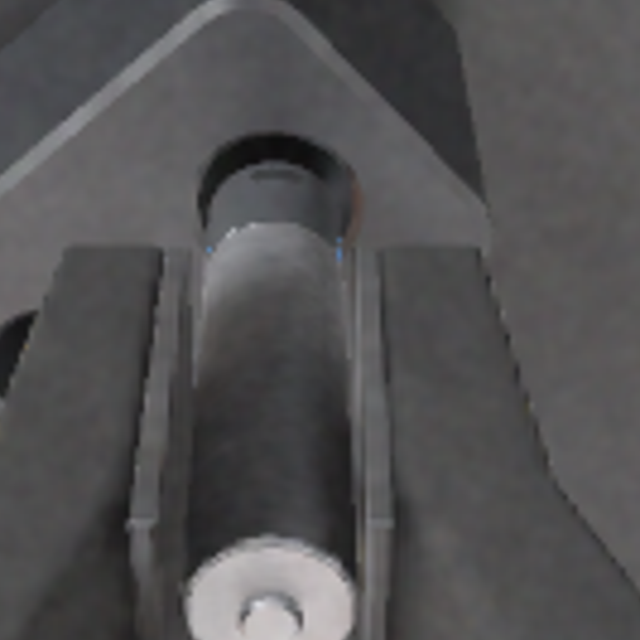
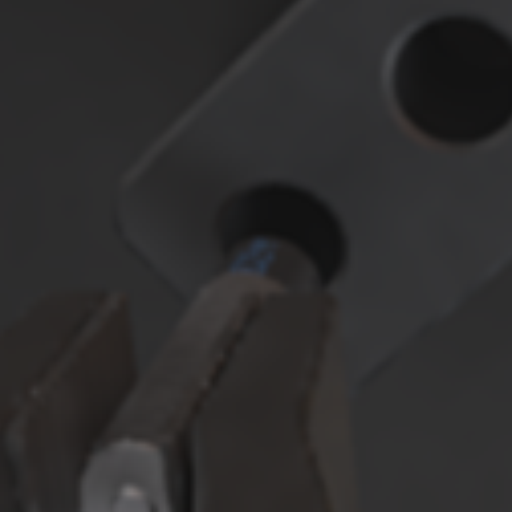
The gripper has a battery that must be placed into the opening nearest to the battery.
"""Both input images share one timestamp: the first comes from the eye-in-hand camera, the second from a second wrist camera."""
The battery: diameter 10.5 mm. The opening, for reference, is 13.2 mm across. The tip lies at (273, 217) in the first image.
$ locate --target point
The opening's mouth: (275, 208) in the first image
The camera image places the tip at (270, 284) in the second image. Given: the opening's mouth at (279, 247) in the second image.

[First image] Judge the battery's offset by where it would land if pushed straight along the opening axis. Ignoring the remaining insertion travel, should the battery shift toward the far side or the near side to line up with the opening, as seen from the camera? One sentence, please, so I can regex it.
It should shift toward the far side.
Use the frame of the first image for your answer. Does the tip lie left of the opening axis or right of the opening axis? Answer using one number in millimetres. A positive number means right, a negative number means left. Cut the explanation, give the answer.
-0.1
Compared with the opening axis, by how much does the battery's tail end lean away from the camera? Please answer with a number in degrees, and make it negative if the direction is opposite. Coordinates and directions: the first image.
0
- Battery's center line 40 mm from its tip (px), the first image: (270, 562)
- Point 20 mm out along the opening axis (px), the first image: (271, 348)
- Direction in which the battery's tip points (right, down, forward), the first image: [-0.01, -0.51, 0.86]
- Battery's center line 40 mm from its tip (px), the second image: (152, 478)
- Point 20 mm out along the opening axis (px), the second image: (231, 326)
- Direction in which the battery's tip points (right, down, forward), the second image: [0.01, -0.34, 0.94]
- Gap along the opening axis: 4.9 mm
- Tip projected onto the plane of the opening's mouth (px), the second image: (281, 265)
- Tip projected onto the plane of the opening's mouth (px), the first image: (274, 187)
